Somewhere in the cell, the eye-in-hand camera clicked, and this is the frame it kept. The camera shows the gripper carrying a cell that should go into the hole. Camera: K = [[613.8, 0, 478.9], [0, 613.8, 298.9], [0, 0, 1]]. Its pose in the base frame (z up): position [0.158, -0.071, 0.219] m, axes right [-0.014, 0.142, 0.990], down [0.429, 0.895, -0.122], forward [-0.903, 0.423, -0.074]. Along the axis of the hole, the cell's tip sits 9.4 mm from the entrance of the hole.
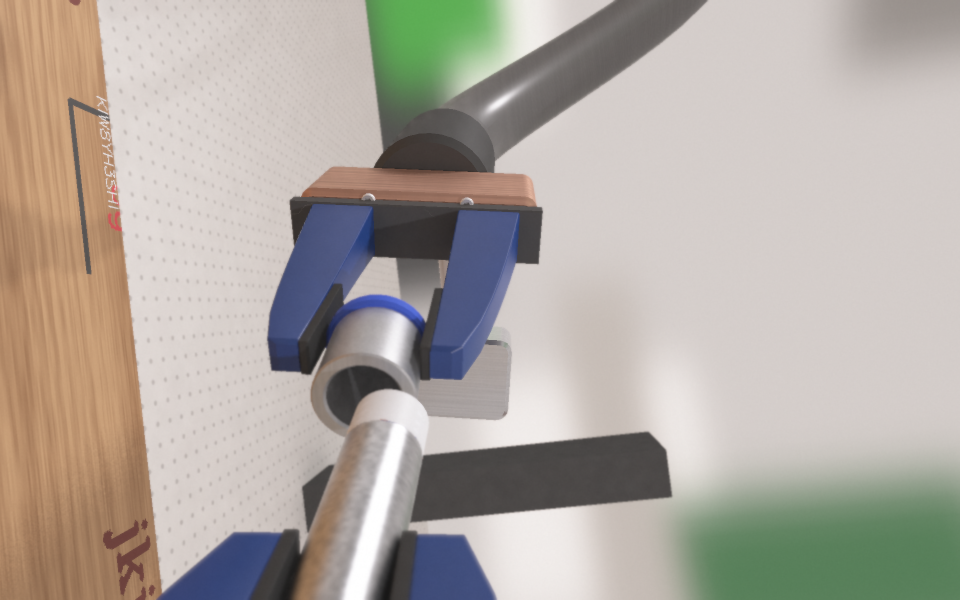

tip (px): (392, 419)
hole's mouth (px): (363, 399)
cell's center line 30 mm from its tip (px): (357, 540)
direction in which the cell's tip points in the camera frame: [0.04, -0.42, 0.90]
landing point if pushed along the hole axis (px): (397, 392)
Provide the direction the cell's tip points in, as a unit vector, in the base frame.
[-1.00, 0.01, 0.03]
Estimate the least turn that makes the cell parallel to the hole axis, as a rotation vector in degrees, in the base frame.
[0, -3, 0]
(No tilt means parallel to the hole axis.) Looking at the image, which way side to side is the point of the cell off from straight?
Right
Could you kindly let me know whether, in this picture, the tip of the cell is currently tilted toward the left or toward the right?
The tip is tilted toward the right.
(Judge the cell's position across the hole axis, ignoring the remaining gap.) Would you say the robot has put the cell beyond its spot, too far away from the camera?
No
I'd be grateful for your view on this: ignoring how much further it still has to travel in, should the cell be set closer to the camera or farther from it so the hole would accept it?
farther
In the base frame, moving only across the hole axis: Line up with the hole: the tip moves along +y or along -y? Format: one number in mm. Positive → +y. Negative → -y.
+0.8
